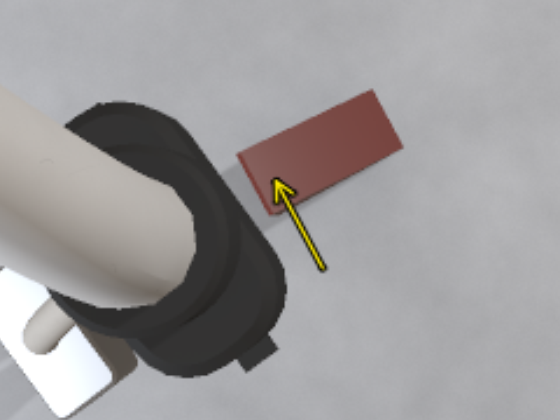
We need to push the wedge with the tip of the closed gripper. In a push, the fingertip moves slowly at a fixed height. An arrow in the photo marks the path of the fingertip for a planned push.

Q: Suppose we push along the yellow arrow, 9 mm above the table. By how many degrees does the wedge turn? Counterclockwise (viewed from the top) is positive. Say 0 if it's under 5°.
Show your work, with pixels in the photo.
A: The push goes from [322, 268] to [276, 181].
In the photo, it goes mostly up.
The center of mass is at [304, 161].
The push's line passes left of the center of mass.
Pushing up, left of the center of mass, turns it clockwise.
Answer: -34
